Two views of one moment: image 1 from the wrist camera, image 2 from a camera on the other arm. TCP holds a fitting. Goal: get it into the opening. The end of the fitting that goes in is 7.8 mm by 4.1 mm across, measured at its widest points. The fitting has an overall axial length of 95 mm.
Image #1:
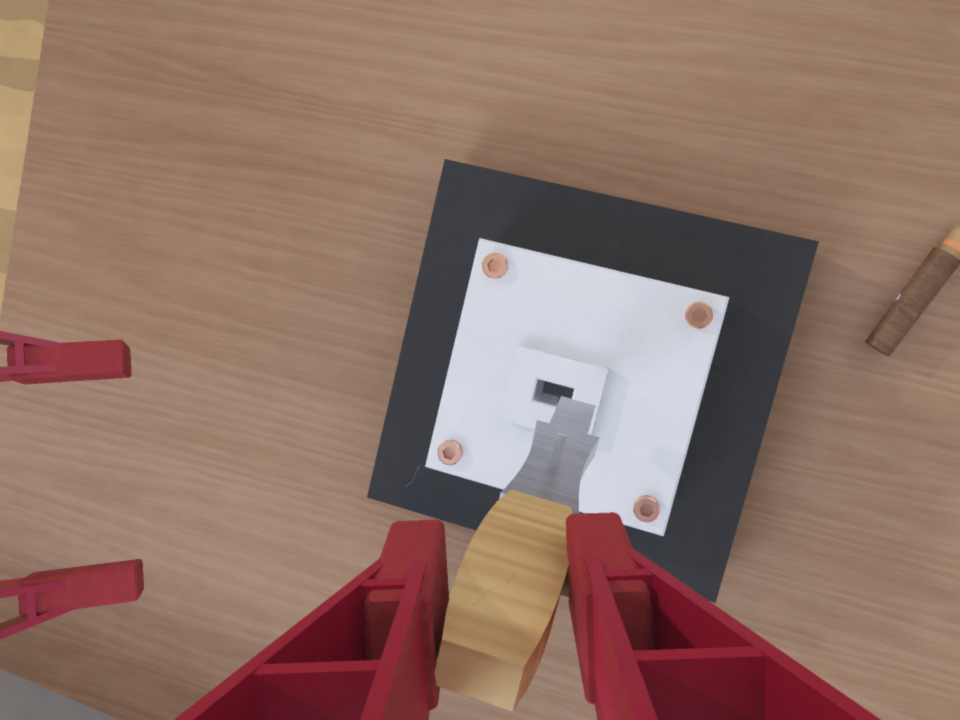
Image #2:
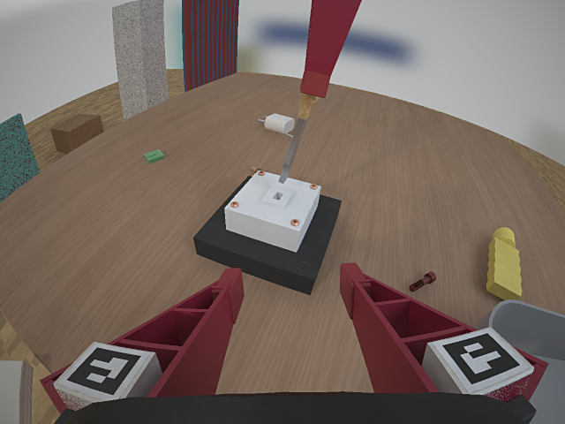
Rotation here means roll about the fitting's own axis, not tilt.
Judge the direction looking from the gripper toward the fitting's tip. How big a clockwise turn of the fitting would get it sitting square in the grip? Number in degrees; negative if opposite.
-15
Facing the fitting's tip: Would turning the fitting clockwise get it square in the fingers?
yes
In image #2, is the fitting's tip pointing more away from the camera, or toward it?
away
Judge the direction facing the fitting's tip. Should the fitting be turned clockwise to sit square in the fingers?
yes
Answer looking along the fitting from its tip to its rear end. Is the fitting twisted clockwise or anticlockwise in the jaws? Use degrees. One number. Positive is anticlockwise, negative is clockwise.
15
